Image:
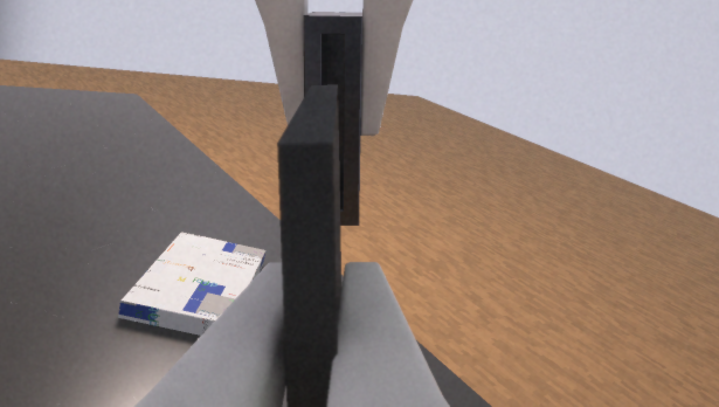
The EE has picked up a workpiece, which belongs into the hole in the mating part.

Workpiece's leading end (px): (327, 198)
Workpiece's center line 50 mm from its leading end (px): (319, 289)
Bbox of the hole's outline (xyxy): [321, 34, 344, 210]
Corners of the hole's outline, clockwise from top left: (321, 34), (344, 34), (342, 210), (321, 210)
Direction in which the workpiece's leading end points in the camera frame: [-0.05, -0.16, 0.99]
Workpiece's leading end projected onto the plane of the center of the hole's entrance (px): (335, 152)
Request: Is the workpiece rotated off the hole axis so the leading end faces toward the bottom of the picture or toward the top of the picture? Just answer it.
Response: Down
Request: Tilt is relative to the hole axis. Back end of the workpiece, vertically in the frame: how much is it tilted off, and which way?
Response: 4°, up
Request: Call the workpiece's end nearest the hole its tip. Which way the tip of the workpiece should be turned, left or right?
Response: It should be turned to the right.
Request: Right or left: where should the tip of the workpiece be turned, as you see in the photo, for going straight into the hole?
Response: right
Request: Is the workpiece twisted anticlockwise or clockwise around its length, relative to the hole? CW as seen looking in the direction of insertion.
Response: Anticlockwise
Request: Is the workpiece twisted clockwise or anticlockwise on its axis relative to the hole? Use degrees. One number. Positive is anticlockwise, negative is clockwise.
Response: 2
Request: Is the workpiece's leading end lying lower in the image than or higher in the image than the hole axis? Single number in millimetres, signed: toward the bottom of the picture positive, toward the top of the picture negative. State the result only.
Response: 8.6
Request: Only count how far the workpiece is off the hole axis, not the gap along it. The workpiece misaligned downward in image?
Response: Yes
